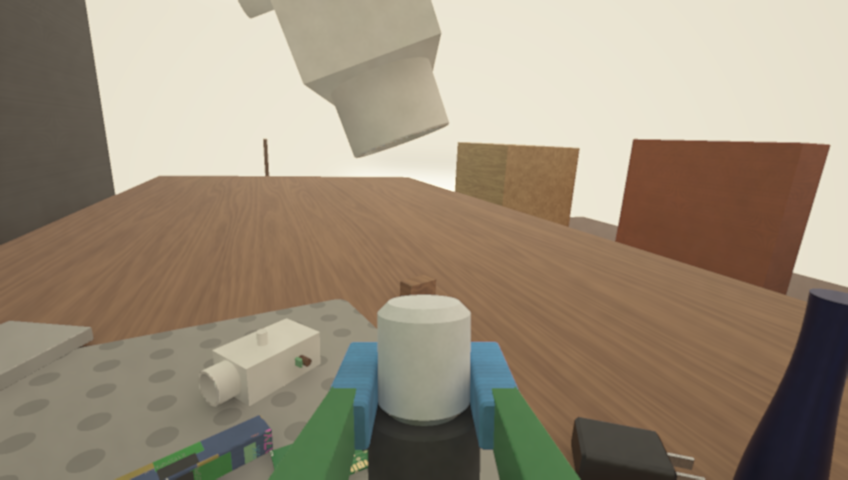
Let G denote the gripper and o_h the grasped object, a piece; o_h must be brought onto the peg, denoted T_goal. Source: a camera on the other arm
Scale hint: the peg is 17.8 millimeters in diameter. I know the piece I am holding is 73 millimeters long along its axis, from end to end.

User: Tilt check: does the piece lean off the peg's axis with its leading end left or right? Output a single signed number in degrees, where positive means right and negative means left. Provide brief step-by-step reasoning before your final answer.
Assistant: Leading end at [402, 141]
30 mm back along its center line: [354, 6]
If it were straight, that would be at [401, 8]
The difference has a component of 45.7 px left
At about 4.53 px/mm, that's 45.7 / 4.53 = 10.1 mm
Its back end leans asin(10.1 / 30) = 20° that way, so its leading end points right
Final answer: 20
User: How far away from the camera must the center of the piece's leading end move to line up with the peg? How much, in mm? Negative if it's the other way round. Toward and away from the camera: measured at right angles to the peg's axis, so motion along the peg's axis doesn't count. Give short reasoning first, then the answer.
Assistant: Leading end at [402, 141], peg at [423, 301]
Gap along the axis ≈ 33.9 mm
Pushed straight on, it lands at [402, 288]
Its miss has a component of 13.5 px away from the camera
Scale that way ≈ 0.83 px/mm
Offset = 13.5 / 0.83 = 16.3 mm
Final answer: -16.3
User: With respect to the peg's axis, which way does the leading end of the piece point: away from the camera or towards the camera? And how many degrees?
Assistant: 9 degrees away
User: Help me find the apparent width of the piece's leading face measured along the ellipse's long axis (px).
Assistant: 101
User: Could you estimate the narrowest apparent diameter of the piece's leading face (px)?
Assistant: 6
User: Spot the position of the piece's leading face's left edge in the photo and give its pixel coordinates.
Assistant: [355, 158]
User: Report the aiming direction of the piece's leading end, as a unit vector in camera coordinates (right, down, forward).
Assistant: [0.33, 0.92, 0.20]
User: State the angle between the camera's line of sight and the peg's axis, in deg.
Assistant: 79
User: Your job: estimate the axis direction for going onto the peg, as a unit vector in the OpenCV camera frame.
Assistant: [0.00, 1.00, 0.04]
